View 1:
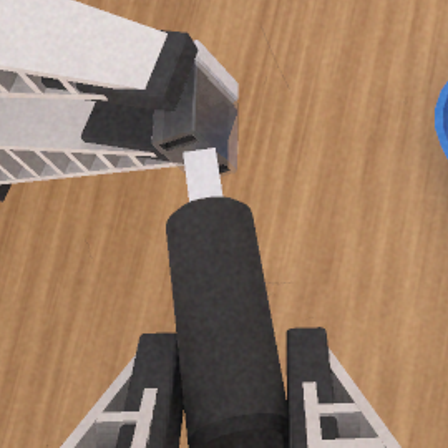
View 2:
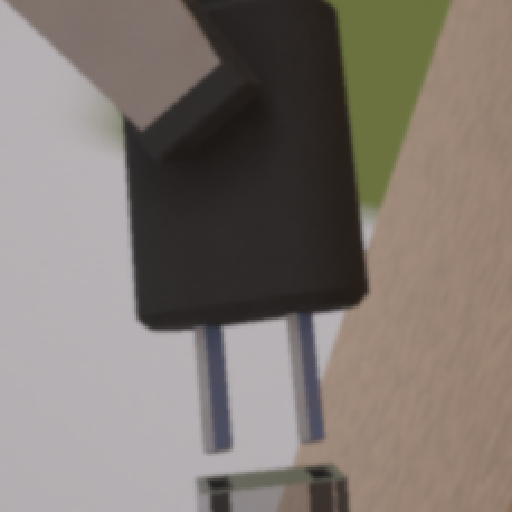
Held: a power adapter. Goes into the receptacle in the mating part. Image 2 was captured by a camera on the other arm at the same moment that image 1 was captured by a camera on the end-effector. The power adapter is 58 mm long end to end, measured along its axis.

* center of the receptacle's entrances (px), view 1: (195,157)
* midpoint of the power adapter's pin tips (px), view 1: (201,170)
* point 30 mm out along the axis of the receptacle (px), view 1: (190,297)
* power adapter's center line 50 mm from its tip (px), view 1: (236,415)
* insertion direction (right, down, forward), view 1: [-0.04, -0.78, 0.63]
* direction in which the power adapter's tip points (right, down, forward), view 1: [-0.19, -0.71, 0.68]
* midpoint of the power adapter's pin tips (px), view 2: (265,448)
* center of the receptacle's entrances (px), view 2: (269,478)
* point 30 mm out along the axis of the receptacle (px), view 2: (254,238)
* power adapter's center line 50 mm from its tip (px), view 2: (230,71)
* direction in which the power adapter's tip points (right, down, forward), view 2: [0.11, 0.97, -0.24]
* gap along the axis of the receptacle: 3.4 mm
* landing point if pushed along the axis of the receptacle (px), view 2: (266,475)
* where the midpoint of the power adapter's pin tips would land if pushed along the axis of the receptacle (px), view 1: (201,155)

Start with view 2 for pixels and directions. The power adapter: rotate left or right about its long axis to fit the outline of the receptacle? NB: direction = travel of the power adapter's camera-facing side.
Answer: right

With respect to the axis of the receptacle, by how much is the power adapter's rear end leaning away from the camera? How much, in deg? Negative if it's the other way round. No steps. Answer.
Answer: 10

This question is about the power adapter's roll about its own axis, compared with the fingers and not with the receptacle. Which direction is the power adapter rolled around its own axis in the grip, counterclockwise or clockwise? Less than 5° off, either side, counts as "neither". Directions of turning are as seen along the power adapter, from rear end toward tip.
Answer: neither

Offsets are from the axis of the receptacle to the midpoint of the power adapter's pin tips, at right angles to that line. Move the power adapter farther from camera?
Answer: No
